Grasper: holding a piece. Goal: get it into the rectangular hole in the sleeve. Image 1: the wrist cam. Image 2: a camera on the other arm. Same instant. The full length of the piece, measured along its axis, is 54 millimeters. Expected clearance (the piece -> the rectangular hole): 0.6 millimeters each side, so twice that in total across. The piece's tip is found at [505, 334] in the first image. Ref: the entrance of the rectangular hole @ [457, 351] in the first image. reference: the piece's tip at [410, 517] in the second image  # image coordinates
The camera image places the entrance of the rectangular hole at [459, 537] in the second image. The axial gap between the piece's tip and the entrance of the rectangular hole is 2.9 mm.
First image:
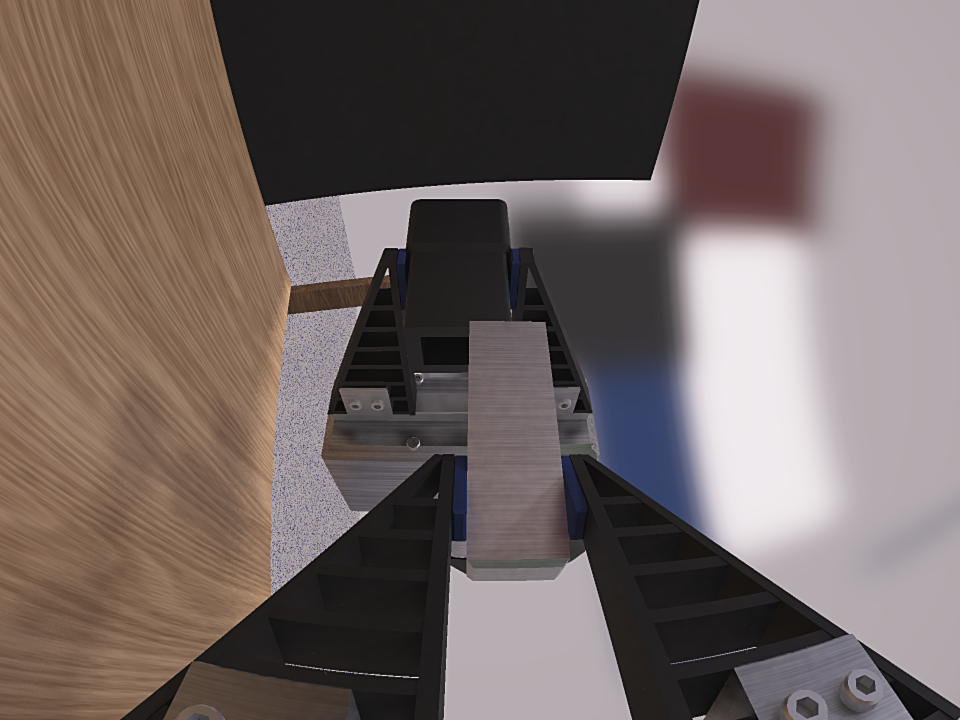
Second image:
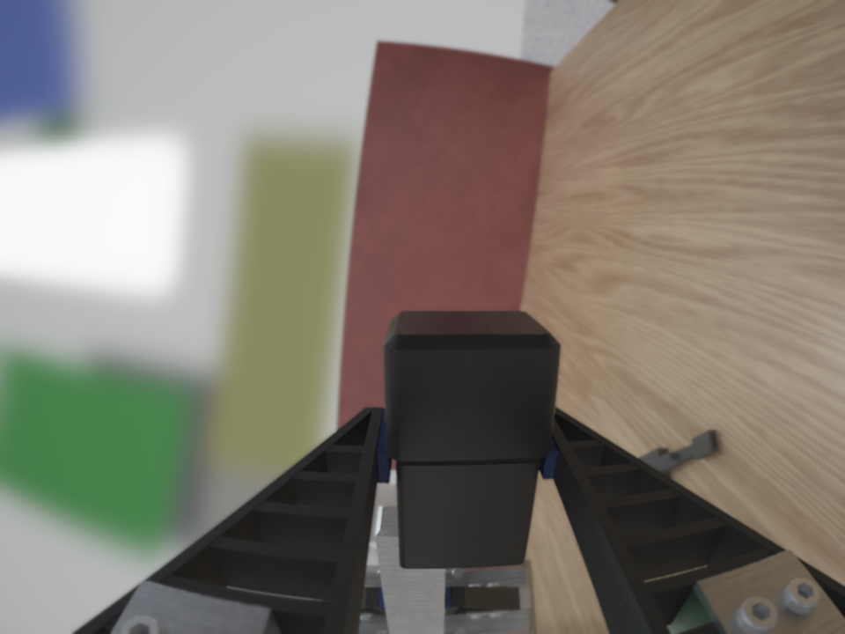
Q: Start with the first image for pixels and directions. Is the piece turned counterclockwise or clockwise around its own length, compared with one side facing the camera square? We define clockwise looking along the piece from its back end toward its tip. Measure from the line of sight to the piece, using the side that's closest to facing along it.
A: Clockwise

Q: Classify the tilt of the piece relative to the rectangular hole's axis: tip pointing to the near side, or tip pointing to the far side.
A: Far side

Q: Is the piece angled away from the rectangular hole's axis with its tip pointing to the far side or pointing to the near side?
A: Far side

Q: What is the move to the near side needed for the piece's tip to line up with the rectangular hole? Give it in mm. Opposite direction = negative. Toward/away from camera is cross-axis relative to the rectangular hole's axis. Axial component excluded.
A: -10.4

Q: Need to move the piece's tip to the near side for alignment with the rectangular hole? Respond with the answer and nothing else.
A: No

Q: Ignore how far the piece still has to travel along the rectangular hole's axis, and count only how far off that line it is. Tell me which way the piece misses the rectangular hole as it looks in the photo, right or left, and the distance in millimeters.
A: Right, 11.4 millimeters

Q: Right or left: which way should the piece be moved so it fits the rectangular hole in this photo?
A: left

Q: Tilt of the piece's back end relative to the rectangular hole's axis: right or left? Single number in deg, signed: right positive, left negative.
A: -1
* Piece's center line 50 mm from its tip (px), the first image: [515, 552]
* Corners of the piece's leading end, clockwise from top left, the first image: [474, 320], [538, 321], [534, 347], [474, 346]
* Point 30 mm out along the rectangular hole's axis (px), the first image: [457, 465]
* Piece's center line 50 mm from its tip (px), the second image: [416, 623]
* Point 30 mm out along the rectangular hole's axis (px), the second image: [454, 619]
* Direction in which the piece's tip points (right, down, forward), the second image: [-0.02, -0.95, -0.31]
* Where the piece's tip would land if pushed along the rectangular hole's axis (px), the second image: [410, 508]
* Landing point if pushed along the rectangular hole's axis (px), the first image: [505, 324]
